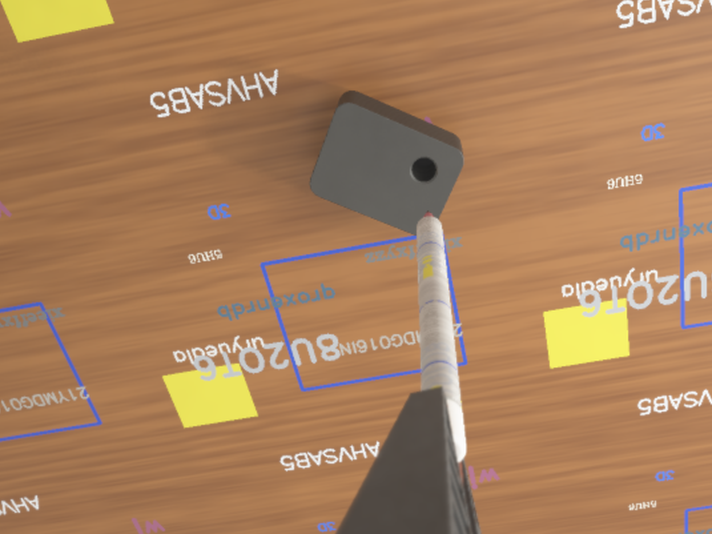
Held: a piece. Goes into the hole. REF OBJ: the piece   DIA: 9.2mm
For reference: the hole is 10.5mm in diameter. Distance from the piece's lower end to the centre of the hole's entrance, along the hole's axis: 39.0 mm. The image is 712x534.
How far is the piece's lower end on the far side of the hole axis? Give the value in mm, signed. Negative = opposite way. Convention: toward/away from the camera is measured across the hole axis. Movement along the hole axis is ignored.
+4
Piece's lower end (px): (428, 211)
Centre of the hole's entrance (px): (423, 170)
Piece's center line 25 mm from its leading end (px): (429, 236)
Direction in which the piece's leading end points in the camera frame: [-0.03, -0.51, 0.86]
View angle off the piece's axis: 20°
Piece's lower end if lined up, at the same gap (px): (424, 202)
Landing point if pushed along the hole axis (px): (426, 179)
